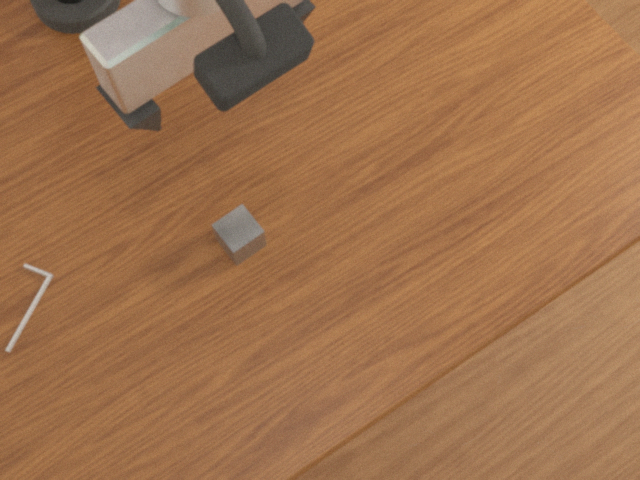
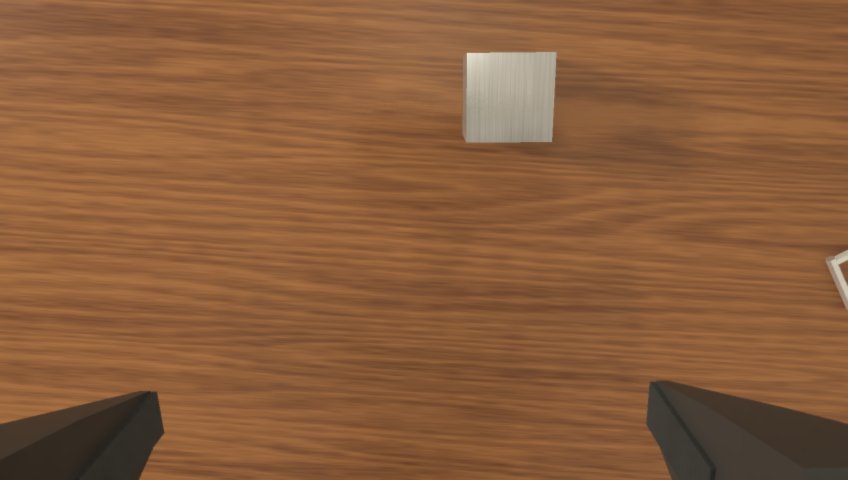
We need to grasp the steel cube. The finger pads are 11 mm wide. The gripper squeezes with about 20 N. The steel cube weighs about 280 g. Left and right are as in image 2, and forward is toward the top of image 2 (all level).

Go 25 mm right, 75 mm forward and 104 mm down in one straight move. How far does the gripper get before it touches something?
All the way
